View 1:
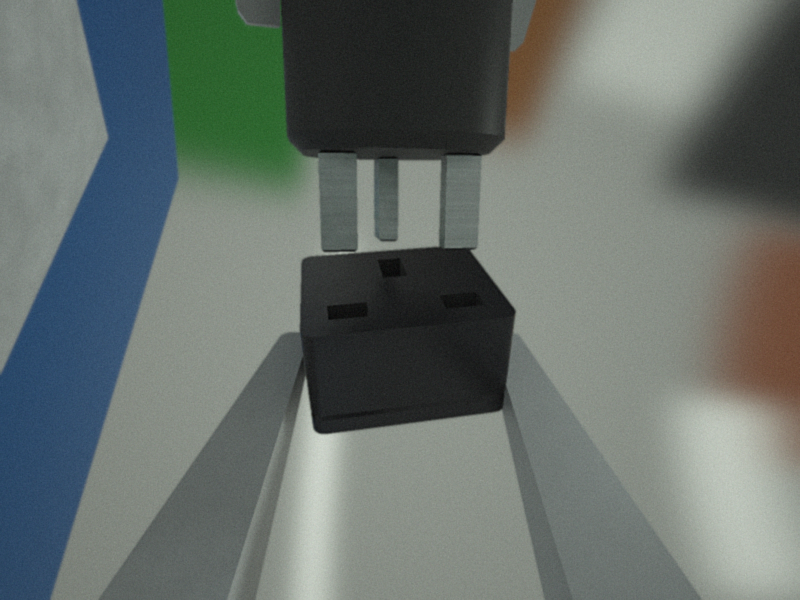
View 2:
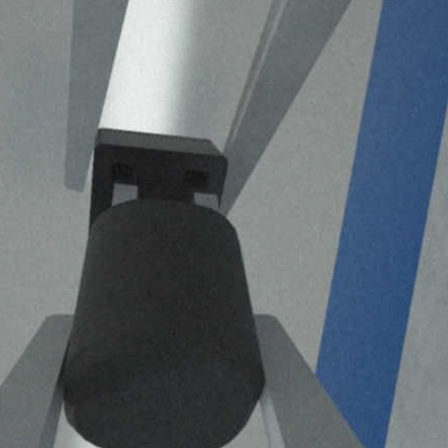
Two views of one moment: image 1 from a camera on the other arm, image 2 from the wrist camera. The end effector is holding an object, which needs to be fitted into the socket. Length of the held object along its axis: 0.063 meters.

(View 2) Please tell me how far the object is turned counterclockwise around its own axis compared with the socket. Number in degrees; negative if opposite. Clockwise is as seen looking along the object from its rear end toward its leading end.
1

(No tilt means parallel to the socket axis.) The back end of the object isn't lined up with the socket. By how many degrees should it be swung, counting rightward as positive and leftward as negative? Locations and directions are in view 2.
+9°

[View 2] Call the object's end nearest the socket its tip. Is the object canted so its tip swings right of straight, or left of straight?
Right

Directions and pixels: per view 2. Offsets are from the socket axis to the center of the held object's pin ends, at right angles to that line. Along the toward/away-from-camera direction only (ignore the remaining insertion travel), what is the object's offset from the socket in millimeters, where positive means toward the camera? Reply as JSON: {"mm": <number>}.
{"mm": -2.0}

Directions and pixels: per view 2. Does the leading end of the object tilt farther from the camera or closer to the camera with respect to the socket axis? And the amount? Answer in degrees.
Closer, 13 degrees

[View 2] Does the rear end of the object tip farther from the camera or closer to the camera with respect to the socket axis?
Farther
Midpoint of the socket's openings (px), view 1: (397, 282)
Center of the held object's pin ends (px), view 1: (391, 243)
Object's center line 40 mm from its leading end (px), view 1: (392, 23)
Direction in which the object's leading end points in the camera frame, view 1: [-0.01, 0.97, 0.24]
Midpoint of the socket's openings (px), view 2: (155, 206)
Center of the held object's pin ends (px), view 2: (160, 222)
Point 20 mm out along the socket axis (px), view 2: (162, 232)
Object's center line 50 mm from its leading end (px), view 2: (160, 360)
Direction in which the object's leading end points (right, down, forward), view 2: [0.01, -0.69, 0.72]
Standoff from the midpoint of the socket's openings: 8.0 mm
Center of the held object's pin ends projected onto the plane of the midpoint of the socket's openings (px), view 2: (157, 212)
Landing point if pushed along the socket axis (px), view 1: (392, 279)

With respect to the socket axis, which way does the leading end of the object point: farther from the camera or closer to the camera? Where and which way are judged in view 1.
Closer

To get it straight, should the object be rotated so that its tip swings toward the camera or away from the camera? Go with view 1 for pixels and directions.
Away from the camera
